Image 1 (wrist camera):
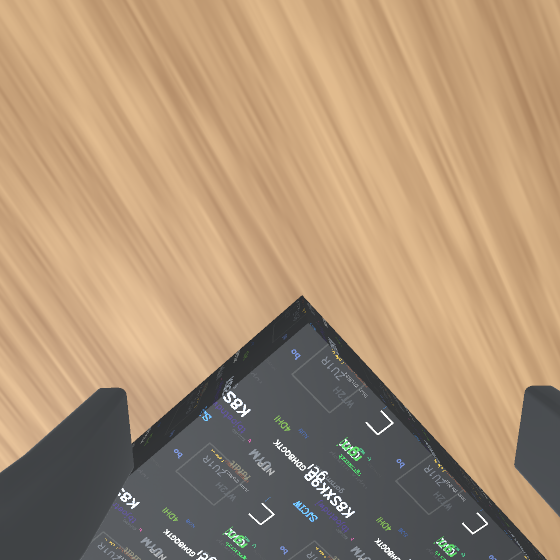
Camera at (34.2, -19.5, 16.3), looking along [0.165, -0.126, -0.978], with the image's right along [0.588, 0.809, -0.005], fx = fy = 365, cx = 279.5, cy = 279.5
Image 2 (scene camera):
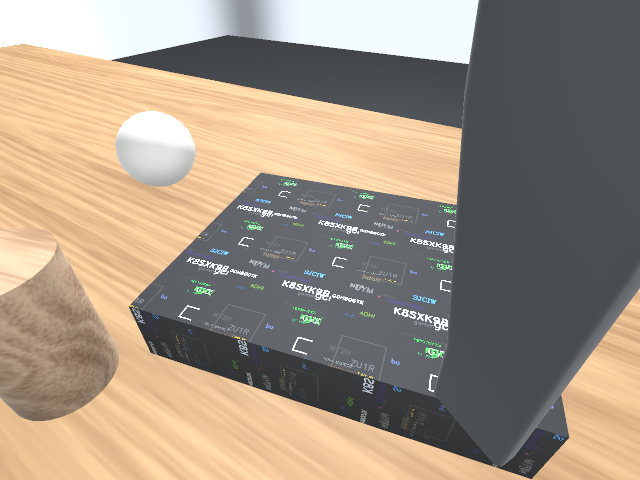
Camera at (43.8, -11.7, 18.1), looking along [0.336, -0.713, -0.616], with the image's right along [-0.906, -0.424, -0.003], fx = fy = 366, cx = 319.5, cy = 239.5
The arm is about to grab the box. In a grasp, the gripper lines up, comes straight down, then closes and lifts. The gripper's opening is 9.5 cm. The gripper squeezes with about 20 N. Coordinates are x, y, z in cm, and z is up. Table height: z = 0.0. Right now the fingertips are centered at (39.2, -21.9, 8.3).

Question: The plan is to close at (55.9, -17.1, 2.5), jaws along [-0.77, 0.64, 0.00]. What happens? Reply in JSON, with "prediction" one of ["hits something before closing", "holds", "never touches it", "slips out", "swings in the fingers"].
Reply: {"prediction": "slips out"}
